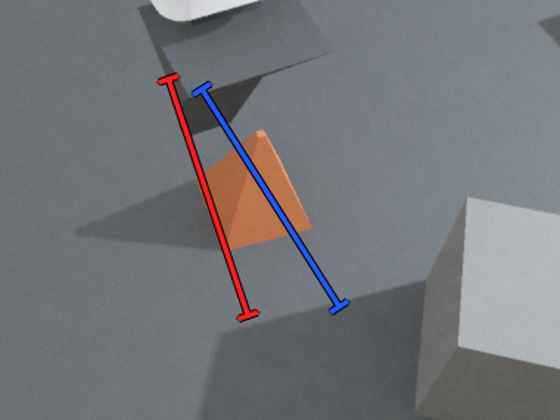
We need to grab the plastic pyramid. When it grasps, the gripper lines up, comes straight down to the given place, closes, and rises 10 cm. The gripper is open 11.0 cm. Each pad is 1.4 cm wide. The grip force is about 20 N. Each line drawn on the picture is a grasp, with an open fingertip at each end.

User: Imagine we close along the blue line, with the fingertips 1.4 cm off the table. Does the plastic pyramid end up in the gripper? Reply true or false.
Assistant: true
